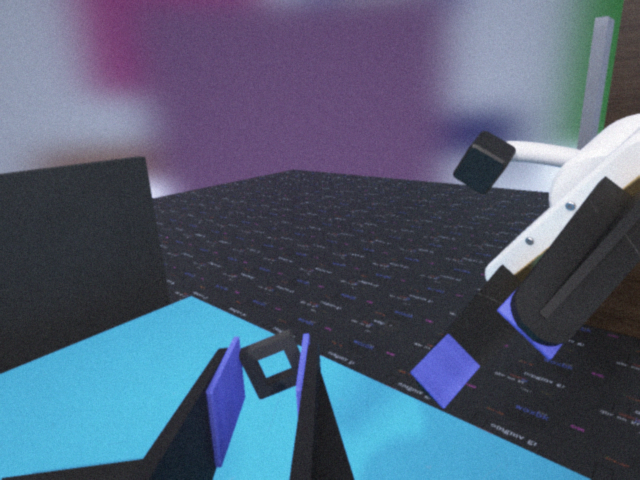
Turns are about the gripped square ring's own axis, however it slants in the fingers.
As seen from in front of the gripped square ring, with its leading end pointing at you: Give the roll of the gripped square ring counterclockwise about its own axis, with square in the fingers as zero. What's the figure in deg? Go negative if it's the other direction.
-17
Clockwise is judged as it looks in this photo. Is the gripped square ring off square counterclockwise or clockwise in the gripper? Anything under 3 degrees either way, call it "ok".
Counterclockwise
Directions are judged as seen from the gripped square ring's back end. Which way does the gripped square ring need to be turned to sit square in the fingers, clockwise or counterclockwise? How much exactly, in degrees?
17 degrees clockwise
